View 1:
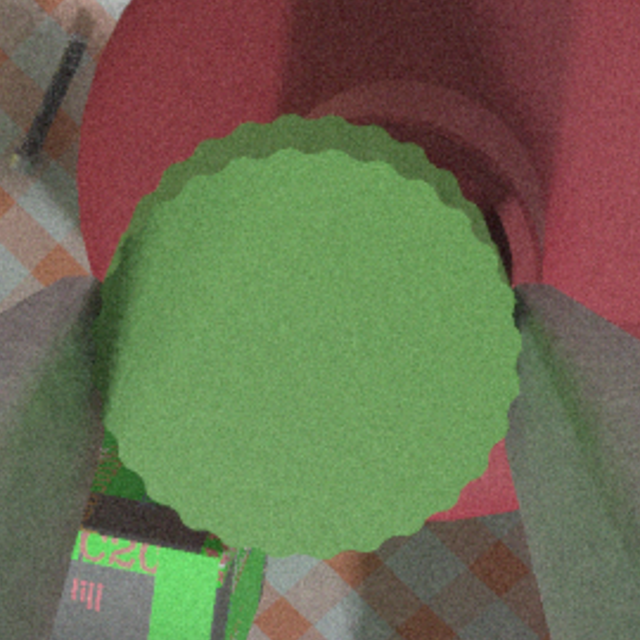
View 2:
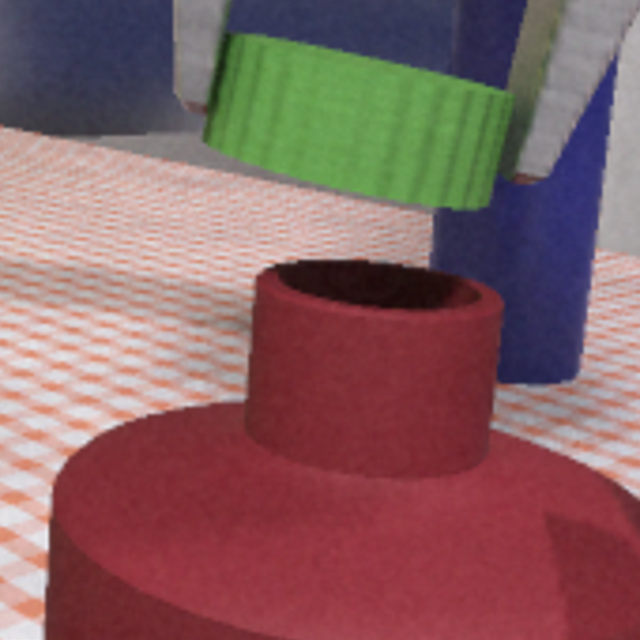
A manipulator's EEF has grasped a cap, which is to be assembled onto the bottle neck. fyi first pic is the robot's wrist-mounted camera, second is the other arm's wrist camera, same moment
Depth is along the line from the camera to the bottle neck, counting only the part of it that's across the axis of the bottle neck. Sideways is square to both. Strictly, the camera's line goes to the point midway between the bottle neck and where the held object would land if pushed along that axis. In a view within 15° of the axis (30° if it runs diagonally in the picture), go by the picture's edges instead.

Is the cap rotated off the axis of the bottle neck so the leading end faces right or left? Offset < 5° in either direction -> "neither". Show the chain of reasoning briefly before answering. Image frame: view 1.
Leading end at (306, 307)
10 mm back along its center line: (305, 347)
If it were straight, that would be at (288, 345)
The difference has a component of 16.8 px right
At about 12.51 px/mm, that's 16.8 / 12.51 = 1.3 mm
Its tail end leans asin(1.3 / 10) = 7° that way, so its leading end points left
So: left
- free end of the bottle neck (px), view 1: (383, 269)
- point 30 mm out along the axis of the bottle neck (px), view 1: (342, 382)
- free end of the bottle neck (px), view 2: (378, 284)
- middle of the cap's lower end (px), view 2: (343, 169)
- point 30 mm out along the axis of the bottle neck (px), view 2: (402, 29)
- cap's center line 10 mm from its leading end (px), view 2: (363, 86)
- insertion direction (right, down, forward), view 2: [-0.07, 0.99, 0.15]
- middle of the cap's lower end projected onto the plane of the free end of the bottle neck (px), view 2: (333, 280)
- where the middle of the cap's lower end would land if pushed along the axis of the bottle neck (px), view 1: (327, 264)
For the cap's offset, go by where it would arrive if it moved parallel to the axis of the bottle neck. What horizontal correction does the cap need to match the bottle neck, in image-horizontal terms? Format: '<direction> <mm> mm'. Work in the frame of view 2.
right 5.2 mm
